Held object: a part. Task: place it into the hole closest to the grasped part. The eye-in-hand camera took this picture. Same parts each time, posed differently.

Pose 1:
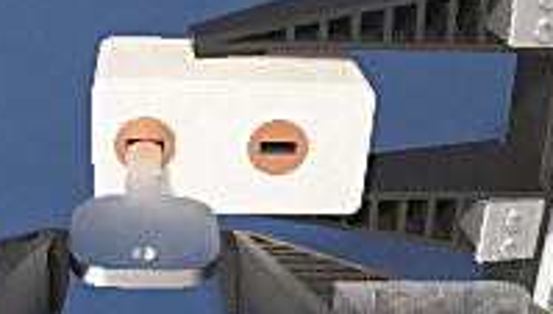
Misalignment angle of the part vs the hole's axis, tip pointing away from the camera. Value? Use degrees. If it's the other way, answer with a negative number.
0.0
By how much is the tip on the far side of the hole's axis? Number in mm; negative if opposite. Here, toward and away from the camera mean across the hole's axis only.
0
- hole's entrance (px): [145, 145]
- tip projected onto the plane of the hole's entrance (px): [145, 145]
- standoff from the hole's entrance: 0 mm

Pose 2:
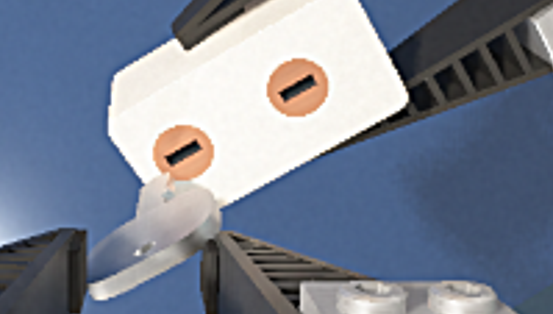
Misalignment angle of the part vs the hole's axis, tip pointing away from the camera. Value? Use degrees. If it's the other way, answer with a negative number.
11.1
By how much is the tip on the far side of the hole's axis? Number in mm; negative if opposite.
5
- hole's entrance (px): [183, 153]
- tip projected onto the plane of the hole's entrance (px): [159, 175]
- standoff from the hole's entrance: 3 mm

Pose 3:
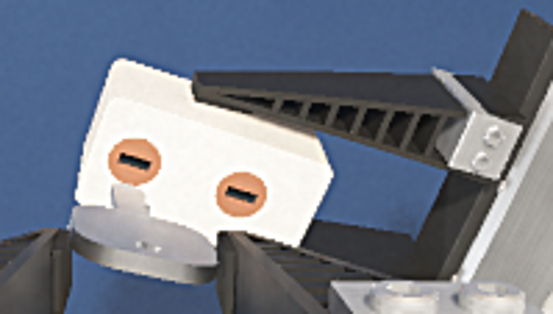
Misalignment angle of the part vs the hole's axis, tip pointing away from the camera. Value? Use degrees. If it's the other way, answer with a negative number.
13.9
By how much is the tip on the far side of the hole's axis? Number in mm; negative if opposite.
-6
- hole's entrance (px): [134, 161]
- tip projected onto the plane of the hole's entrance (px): [129, 139]
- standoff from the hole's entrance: 27 mm

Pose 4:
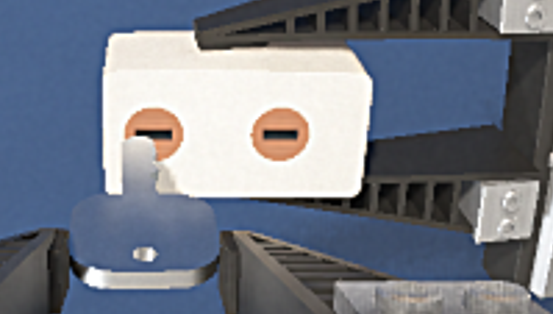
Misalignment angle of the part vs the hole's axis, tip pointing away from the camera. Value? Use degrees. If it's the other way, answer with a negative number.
-1.6
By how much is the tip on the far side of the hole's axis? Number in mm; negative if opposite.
-3
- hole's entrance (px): [153, 134]
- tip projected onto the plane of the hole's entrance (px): [139, 124]
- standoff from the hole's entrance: 9 mm
